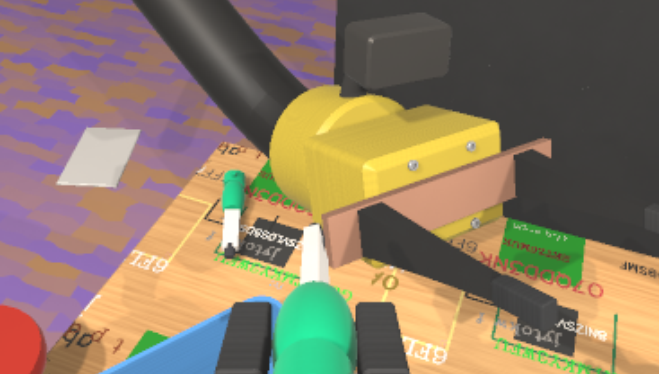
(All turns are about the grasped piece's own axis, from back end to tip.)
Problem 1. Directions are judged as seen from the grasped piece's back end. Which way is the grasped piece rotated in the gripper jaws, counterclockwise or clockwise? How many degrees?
Counterclockwise, 15°
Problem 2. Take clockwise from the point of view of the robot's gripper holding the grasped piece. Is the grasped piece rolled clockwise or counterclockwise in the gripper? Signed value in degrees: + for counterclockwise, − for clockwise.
+15
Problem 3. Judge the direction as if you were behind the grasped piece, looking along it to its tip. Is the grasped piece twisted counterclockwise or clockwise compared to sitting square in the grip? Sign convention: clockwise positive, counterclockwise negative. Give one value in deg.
-15
